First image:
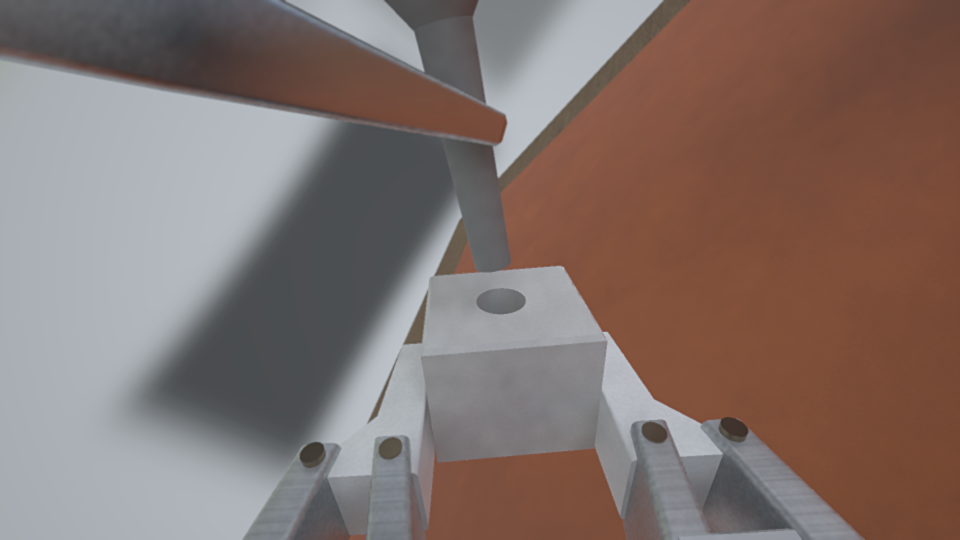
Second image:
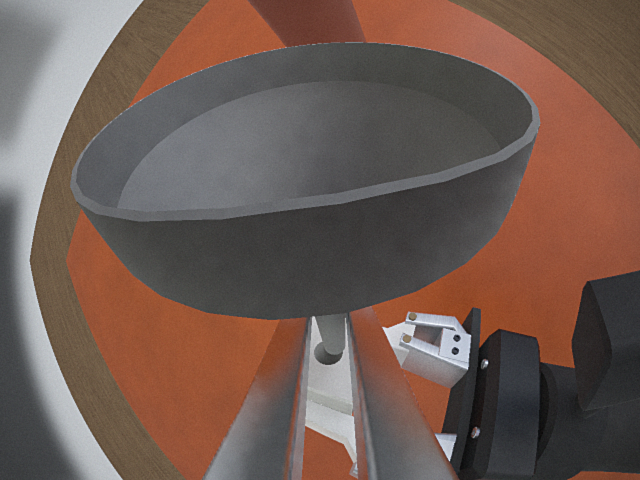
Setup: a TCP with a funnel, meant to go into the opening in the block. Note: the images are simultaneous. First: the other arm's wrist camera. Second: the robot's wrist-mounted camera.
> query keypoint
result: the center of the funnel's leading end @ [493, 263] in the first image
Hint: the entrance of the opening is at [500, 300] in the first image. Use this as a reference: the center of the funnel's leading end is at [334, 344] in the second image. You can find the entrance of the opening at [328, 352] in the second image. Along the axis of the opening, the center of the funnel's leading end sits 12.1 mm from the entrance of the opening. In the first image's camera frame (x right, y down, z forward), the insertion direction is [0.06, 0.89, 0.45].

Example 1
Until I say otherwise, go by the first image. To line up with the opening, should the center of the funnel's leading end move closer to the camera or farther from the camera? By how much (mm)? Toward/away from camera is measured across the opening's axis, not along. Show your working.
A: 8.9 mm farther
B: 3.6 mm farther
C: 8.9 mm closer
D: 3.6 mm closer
The first image: leading end at [493, 263], opening at [500, 300]
The second image: leading end at [334, 344], opening at [328, 352]
Let g be the gap along the axis, d the offset away from the first image's camera, and s the offset to the right in the first image
s ≈ -1.5 mm
In the first image it looks 8.4 mm out along the axis: 0.85 g + 0.52 d + 0.01 s = 8.4
In the second image it looks 2.5 mm across the axis (right is positive): -0.89 d + 0.45 s = 2.5
Solving: g = 12.1 mm, d = -3.6 mm
Answer: B

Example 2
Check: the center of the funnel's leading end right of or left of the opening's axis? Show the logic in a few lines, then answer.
Leading end at [493, 263], opening at [500, 300]
Gap along the axis ≈ 12.1 mm
Pushed straight in, it lands at [495, 308]
Its miss has a component of 6.3 px left
Scale that way ≈ 4.07 px/mm
Offset = 6.3 / 4.07 = 1.5 mm
Answer: Left

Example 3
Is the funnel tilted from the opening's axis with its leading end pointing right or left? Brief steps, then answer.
Leading end at [493, 263]
30 mm back along its center line: [464, 126]
If it were straight, that would be at [486, 123]
The difference has a component of 22.7 px left
At about 5.2 px/mm, that's 22.7 / 5.2 = 4.4 mm
Its tail end leans asin(4.4 / 30) = 8° that way, so its leading end points right
Answer: Right
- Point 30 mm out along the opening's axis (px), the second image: [327, 312]
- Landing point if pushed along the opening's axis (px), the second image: [334, 358]
